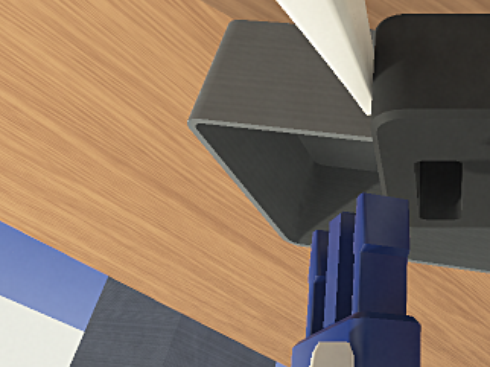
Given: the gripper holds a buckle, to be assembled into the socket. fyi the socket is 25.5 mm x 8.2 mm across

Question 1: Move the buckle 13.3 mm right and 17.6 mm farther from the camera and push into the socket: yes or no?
No. Swing the buckle's rear end 5° closer to the camera, pivoting on its leading end. Roll it 27° counterclockwise, as seen from its rear end. Then make that move, and push it straight in.
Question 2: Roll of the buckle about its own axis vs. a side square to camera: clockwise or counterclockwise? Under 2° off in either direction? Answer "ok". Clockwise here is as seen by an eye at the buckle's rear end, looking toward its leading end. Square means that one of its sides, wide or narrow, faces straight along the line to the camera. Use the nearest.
Clockwise
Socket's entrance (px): [439, 192]
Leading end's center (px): [358, 217]
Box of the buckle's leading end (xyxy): [311, 192, 409, 239]
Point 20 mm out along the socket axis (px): [438, 301]
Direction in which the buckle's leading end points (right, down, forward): [0.00, -0.91, 0.42]
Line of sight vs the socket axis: 66°
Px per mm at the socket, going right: 5.6
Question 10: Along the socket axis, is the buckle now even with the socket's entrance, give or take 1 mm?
No
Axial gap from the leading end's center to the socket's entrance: 12.5 mm
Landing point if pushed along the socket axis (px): [362, 145]
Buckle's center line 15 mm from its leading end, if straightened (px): [352, 314]
